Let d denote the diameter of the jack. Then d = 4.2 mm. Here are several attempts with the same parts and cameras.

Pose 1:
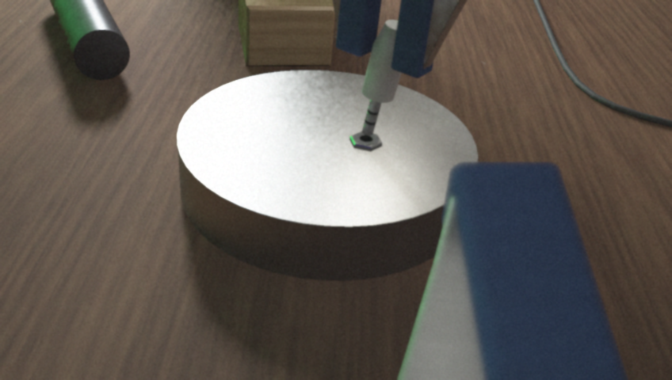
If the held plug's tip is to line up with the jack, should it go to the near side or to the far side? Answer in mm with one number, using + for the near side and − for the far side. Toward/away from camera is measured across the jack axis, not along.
0.1

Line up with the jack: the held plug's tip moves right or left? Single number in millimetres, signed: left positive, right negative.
0.1

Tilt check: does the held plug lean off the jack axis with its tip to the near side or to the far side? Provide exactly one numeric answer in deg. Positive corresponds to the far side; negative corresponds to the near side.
2.0
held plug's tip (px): (367, 133)
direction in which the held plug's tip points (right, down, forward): [-0.20, 0.78, 0.59]
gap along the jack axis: 1.7 mm

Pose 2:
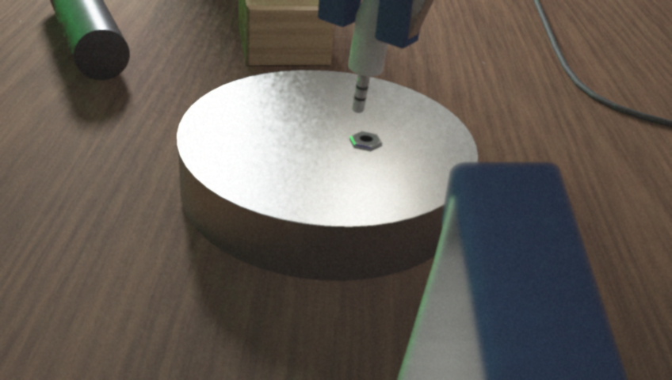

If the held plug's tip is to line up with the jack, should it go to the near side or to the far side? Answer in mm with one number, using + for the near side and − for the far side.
-5.1

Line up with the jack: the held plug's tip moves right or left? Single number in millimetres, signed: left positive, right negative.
-3.4

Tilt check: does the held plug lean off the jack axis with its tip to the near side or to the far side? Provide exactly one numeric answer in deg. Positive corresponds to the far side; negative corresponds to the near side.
2.1
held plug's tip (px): (357, 110)
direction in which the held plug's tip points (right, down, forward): [-0.14, 0.79, 0.60]
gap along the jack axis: 11.8 mm

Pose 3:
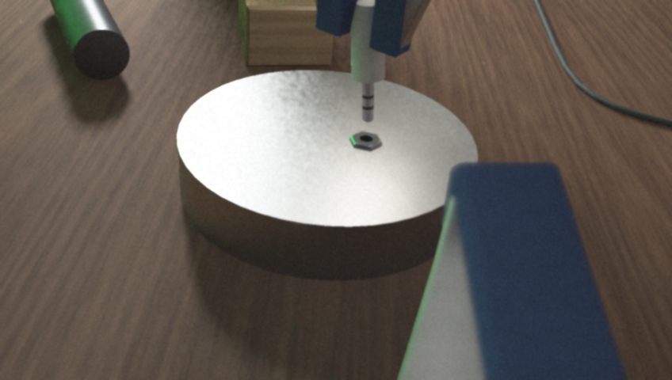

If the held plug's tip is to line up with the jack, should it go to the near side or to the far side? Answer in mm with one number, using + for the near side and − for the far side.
2.6

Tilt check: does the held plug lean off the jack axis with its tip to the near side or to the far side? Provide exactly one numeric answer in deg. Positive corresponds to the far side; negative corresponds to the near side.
-3.3
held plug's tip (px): (367, 120)
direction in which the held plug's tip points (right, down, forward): [0.02, 0.86, 0.51]
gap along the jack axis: 4.9 mm

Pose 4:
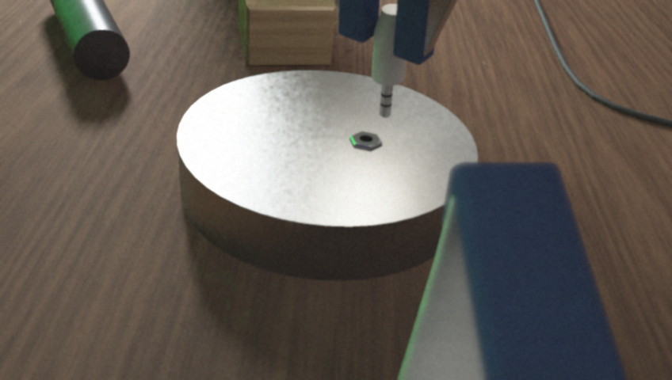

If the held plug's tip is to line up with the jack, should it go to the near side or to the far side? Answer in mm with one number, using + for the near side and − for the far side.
7.9

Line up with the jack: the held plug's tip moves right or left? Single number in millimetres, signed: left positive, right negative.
4.8

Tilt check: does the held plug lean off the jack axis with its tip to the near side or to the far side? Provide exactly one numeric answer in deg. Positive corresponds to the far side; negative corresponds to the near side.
7.3
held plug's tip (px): (385, 115)
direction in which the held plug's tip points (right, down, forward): [-0.02, 0.75, 0.66]
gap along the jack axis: 4.4 mm

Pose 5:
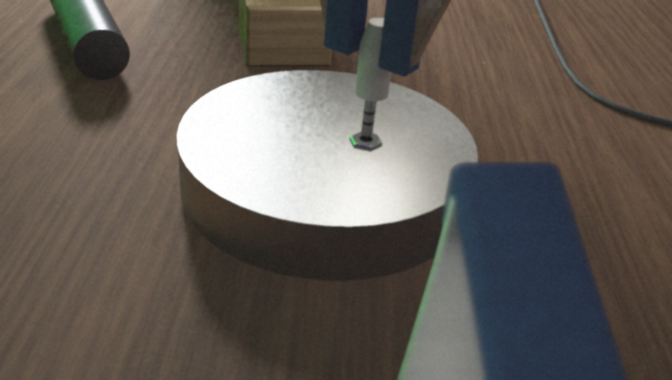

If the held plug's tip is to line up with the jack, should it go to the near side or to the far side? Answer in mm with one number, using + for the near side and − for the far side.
0.0

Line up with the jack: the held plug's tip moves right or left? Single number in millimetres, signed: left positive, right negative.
0.0

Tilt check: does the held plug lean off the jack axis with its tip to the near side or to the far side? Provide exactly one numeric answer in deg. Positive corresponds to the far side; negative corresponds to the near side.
0.0
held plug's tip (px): (366, 135)
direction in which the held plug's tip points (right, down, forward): [-0.08, 0.82, 0.57]
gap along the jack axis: 1.3 mm

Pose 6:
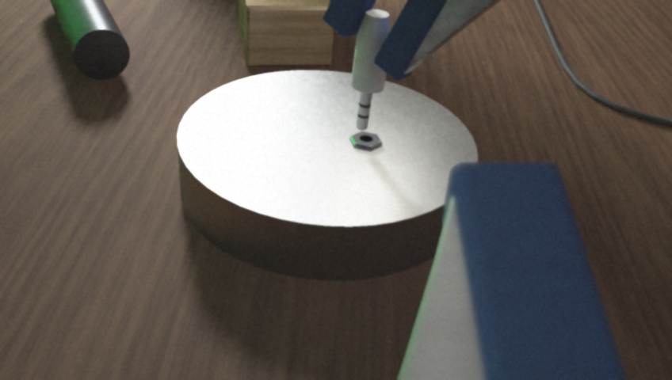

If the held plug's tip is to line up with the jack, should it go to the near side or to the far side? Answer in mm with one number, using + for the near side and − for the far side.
0.1

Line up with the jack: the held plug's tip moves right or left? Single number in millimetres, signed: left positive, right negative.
-1.7

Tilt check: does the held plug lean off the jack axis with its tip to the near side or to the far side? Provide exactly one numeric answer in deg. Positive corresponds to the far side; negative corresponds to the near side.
-1.4
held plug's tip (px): (361, 128)
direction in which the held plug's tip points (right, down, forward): [-0.10, 0.83, 0.55]
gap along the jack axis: 3.3 mm

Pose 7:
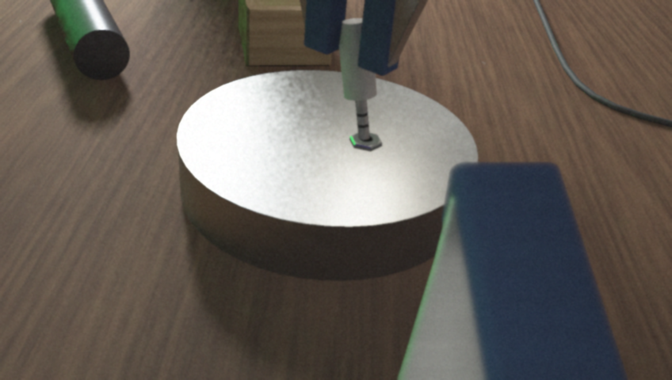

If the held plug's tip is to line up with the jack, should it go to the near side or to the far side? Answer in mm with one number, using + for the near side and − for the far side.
-0.9

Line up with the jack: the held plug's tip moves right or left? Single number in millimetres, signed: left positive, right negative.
-0.5

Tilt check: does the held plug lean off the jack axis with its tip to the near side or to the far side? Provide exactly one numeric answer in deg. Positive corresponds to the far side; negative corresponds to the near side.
-6.7
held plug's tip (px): (364, 138)
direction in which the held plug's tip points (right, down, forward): [0.10, 0.89, 0.45]
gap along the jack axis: 0.4 mm

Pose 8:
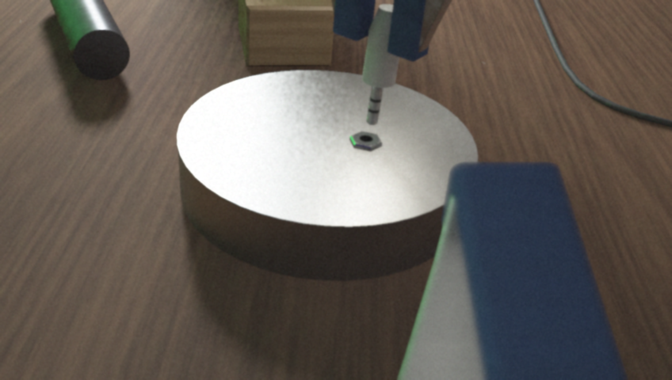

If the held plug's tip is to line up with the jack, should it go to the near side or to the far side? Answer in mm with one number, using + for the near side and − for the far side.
2.4

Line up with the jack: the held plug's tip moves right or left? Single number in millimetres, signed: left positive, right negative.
1.1

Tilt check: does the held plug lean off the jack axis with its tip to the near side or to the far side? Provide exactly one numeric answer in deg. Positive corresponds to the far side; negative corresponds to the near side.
-2.6
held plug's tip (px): (371, 123)
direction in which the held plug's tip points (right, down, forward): [-0.12, 0.84, 0.53]
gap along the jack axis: 4.2 mm
